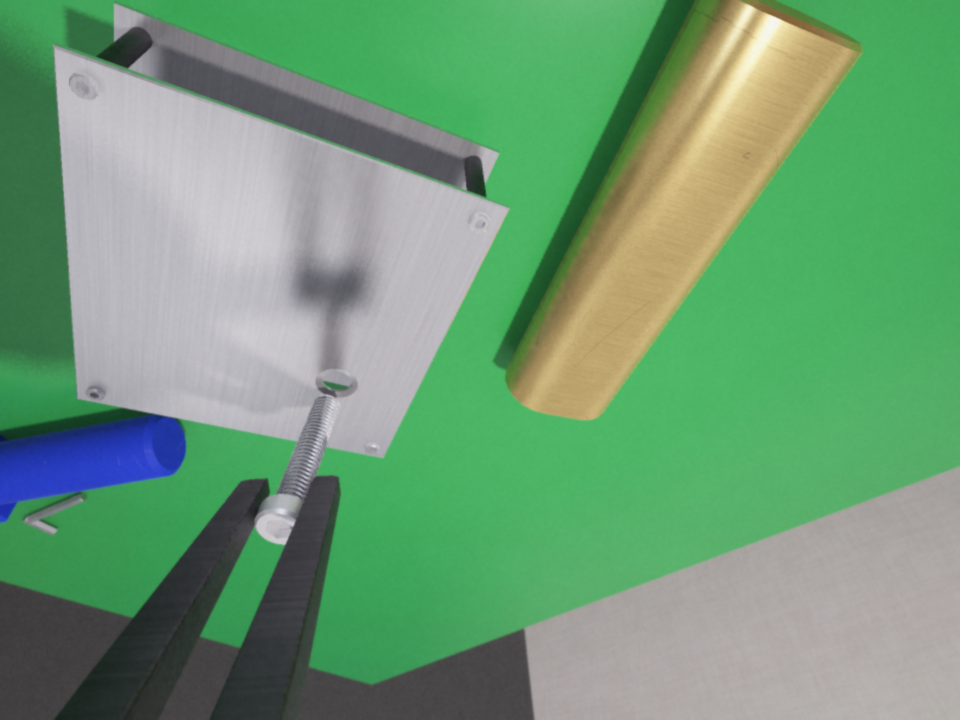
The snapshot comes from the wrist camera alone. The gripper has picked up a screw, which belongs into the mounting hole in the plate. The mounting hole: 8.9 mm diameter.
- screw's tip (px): (327, 404)
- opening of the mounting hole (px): (336, 383)
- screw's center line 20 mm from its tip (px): (310, 448)
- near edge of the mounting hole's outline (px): (338, 373)
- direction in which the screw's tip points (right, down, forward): [0.01, -0.55, 0.84]
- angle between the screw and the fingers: 15°
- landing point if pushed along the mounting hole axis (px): (328, 395)
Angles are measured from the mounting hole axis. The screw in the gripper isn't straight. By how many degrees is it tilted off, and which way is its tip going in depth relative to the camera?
10°, tip away from the camera
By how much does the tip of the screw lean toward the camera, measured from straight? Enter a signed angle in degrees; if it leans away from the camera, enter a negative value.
-10°
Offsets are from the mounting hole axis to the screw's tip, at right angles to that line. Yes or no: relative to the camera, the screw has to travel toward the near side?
Yes
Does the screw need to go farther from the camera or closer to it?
Closer to the camera, by 5.8 mm.
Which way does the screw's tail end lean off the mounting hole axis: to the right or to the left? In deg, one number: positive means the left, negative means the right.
7
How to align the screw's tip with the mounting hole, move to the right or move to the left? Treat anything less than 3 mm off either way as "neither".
neither
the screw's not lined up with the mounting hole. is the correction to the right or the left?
to the right
